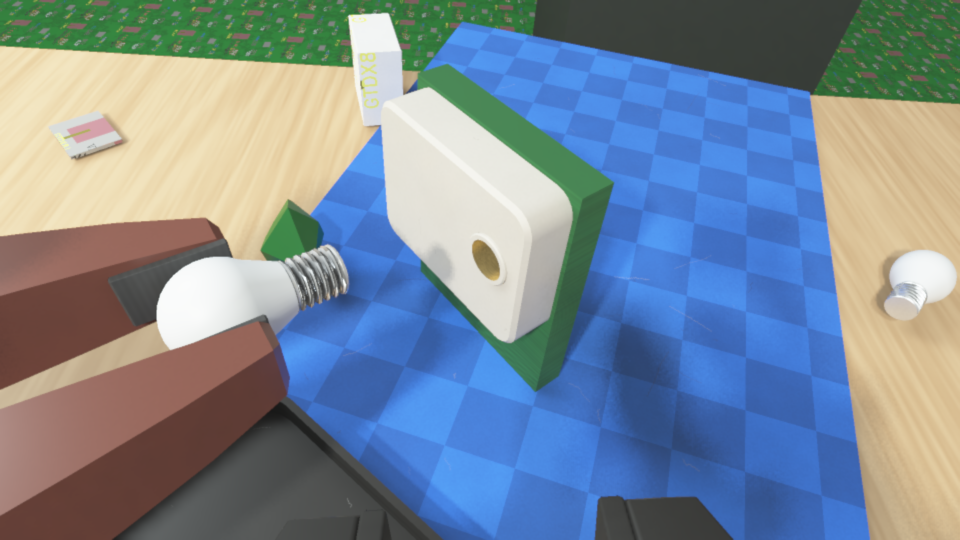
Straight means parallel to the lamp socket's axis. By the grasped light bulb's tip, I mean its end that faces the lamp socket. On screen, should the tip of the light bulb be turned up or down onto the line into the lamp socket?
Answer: up
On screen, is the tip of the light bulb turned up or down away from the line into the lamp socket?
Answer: down
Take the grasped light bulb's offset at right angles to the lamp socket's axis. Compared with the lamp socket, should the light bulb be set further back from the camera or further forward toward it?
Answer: Further back
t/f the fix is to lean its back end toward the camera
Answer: false
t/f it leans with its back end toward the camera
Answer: true
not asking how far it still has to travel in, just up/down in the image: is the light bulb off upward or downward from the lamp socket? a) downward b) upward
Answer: b
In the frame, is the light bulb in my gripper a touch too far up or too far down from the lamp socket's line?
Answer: up
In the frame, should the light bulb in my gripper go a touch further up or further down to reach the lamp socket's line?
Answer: down
